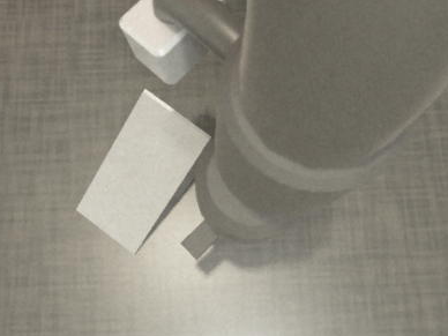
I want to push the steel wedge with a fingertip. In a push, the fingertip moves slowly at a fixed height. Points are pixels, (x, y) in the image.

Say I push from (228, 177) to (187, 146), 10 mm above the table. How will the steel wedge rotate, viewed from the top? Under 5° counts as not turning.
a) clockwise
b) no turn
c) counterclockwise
c
